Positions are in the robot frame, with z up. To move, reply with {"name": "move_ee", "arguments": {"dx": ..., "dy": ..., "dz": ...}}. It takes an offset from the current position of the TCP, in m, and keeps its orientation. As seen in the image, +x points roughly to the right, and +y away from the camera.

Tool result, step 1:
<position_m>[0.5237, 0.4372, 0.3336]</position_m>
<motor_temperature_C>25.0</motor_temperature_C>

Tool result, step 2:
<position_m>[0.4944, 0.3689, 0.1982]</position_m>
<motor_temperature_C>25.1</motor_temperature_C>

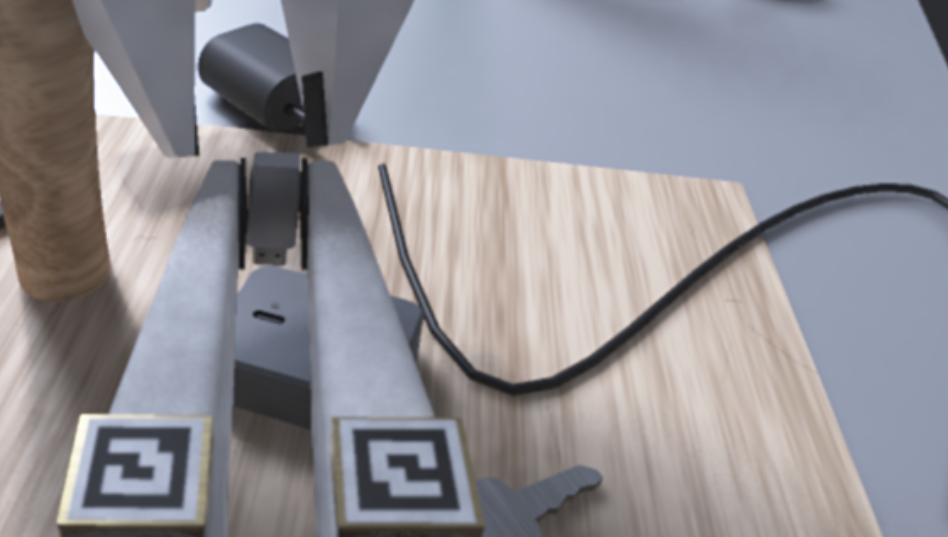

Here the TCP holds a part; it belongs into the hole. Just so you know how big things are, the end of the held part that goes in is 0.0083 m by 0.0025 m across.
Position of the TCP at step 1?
[0.5237, 0.4372, 0.3336]
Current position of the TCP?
[0.4944, 0.3689, 0.1982]
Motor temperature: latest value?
25.1 C
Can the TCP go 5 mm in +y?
{"name": "move_ee", "arguments": {"dx": 0.0000, "dy": 0.0050, "dz": 0.0000}}
